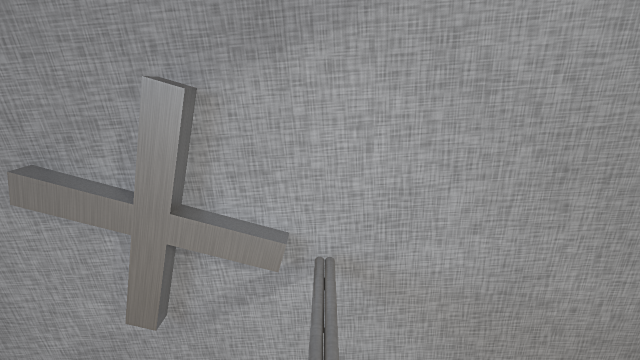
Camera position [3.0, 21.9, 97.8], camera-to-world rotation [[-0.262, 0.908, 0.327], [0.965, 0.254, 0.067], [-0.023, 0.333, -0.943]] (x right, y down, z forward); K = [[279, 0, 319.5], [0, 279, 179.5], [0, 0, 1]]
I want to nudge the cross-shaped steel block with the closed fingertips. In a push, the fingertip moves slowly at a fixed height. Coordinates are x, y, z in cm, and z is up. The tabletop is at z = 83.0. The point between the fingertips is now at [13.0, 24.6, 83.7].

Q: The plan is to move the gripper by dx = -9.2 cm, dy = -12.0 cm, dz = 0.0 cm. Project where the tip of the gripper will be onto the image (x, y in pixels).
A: [128, 42]

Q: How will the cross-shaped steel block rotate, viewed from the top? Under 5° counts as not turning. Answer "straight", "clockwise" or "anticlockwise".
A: anticlockwise

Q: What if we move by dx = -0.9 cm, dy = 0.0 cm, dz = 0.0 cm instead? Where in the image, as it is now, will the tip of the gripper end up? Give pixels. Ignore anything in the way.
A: [328, 251]

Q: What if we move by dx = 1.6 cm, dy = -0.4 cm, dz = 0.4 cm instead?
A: [311, 287]

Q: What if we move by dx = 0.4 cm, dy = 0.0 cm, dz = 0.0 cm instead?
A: [323, 268]
